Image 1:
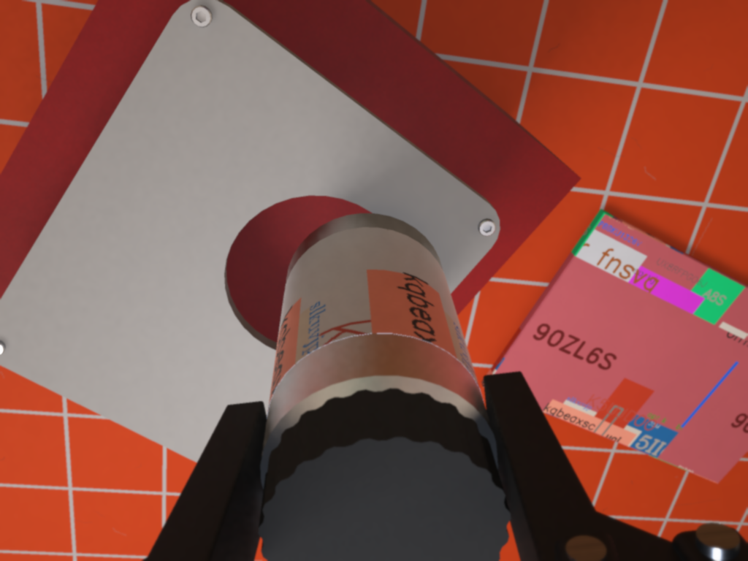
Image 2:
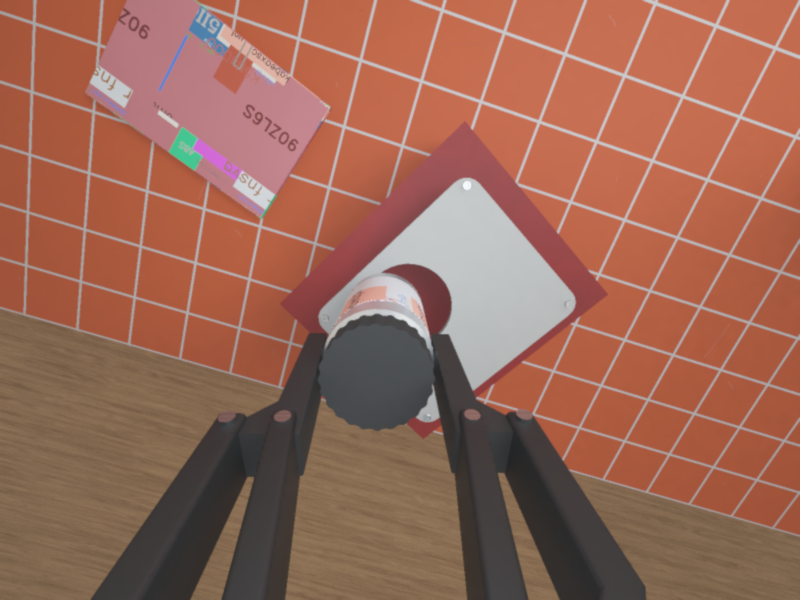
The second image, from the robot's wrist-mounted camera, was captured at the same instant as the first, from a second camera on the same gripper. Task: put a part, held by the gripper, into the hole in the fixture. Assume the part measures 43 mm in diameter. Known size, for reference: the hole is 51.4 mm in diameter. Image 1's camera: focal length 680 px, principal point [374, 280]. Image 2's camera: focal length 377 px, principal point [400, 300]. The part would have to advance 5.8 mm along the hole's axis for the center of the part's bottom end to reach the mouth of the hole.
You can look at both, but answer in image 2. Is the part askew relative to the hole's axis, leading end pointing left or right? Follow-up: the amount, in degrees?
2° left
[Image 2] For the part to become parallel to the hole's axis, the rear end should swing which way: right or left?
left
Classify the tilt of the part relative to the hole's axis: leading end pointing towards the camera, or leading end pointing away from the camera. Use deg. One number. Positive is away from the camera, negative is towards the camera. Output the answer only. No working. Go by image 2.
1
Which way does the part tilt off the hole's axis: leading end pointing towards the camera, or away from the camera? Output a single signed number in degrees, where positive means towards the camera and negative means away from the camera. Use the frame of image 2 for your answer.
-1
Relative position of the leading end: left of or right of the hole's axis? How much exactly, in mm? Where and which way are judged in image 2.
13.5 mm left
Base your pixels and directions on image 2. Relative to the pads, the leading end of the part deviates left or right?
right
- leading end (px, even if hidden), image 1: [365, 282]
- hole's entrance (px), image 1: [316, 281]
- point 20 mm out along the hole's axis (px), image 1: [316, 316]
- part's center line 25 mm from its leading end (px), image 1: [369, 331]
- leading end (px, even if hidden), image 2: [384, 309]
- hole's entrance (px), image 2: [408, 306]
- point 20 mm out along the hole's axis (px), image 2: [408, 317]
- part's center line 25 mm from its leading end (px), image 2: [382, 323]
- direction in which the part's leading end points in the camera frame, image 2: [-0.01, -0.26, 0.97]
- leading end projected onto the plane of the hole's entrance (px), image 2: [385, 306]
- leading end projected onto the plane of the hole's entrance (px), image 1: [363, 273]
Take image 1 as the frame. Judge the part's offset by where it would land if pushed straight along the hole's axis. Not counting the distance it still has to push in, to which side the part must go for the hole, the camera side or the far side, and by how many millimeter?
To the far side, 1.4 mm.
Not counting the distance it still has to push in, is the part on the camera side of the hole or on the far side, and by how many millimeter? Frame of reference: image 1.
On the camera side, 1.4 mm.
